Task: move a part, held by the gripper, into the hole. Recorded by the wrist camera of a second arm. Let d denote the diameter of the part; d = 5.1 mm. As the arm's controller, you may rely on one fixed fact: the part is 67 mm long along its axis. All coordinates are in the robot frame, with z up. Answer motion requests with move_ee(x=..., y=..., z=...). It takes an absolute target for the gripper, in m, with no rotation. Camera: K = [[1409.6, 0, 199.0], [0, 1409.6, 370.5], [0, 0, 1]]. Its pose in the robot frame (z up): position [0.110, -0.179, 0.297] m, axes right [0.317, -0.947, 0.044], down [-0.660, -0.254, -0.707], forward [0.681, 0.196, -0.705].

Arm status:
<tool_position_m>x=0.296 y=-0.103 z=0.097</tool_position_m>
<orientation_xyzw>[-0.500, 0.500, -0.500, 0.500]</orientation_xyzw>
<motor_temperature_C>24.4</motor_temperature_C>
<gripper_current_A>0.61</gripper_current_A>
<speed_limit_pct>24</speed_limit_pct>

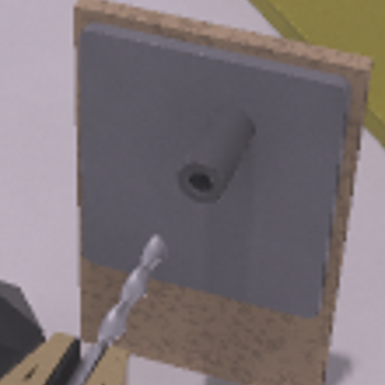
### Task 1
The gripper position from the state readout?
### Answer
x=0.296 y=-0.103 z=0.097
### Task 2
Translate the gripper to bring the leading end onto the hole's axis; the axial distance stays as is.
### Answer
move_ee(x=0.296, y=-0.106, z=0.103)
